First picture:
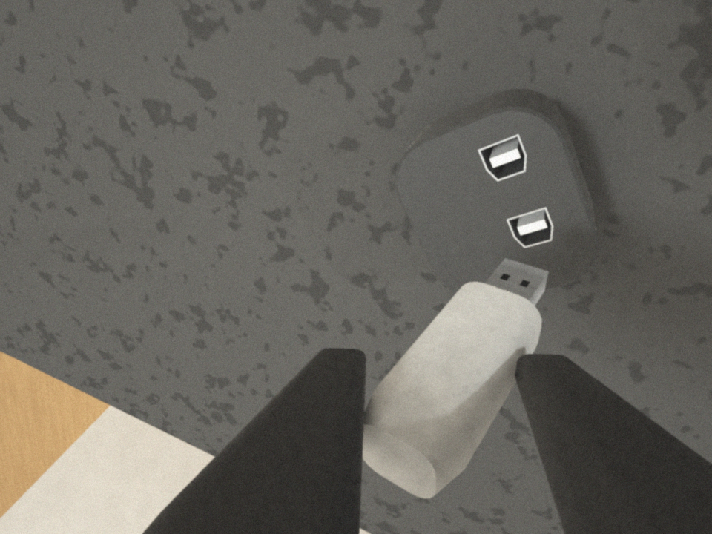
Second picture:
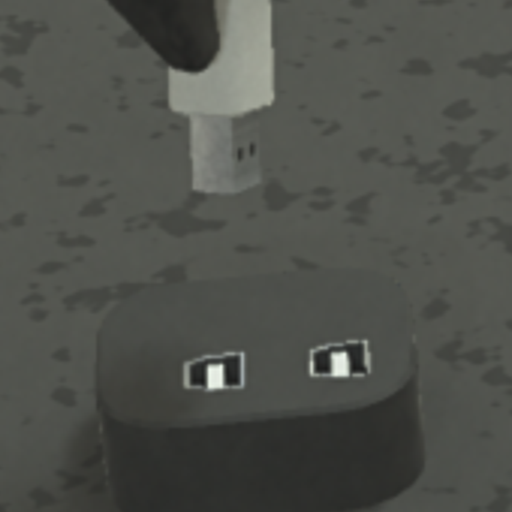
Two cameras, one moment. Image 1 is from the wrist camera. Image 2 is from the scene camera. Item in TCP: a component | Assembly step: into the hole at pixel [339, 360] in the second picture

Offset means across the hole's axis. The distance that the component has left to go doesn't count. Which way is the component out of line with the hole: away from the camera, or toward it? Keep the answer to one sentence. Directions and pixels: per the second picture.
It is out of line toward the camera.

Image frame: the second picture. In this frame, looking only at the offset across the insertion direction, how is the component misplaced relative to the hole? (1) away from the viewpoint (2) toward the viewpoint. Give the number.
2

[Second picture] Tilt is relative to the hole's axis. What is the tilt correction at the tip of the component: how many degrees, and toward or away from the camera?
17° away from the camera

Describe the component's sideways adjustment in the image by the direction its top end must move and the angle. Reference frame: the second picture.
Left, 4°

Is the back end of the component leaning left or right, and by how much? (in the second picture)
Right, 4°

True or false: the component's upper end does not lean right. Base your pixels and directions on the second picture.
false

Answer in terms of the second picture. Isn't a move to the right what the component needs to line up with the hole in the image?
Yes
